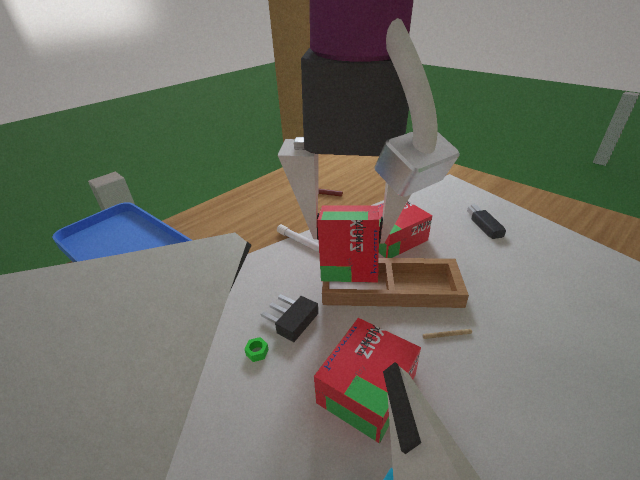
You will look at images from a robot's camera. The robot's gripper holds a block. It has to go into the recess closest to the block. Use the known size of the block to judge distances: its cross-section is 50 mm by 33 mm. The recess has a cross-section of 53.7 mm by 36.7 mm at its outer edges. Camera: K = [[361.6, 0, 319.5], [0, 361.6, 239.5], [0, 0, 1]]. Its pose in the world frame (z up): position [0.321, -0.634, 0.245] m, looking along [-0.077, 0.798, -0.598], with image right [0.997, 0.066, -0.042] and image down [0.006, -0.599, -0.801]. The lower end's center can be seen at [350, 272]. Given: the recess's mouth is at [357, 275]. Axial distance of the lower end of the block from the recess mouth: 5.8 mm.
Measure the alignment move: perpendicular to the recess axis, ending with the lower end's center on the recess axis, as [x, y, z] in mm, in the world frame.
[7.4, 2.5, 0.0]

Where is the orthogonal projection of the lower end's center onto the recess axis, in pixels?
[358, 270]

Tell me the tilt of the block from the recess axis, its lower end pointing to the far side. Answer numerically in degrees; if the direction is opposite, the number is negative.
-10.5

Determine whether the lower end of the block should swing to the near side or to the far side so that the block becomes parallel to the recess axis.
far side

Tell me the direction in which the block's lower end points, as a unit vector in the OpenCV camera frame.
[0.05, 0.90, 0.44]

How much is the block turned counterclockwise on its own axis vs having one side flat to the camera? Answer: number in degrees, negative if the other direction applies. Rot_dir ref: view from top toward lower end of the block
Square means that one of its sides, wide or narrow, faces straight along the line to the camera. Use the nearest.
-3.0

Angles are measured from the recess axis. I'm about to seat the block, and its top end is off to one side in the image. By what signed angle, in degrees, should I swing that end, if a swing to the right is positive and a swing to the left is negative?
1.5°

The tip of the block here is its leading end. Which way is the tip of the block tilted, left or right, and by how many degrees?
Right, 1.5 degrees

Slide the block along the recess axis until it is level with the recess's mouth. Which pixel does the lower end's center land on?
[349, 277]

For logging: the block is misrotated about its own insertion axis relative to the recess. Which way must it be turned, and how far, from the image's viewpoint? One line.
counterclockwise 2.5 degrees

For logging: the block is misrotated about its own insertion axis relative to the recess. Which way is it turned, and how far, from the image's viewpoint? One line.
clockwise 2.5 degrees

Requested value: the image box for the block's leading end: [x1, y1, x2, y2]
[320, 262, 378, 282]

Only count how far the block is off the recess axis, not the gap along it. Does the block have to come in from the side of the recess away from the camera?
No

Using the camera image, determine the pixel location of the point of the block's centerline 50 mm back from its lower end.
[349, 222]

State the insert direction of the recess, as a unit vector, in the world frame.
[0.00, 0.00, -1.00]

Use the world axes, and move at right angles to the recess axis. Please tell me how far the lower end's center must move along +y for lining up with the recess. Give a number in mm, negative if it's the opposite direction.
+2

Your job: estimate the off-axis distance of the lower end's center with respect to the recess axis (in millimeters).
8 mm
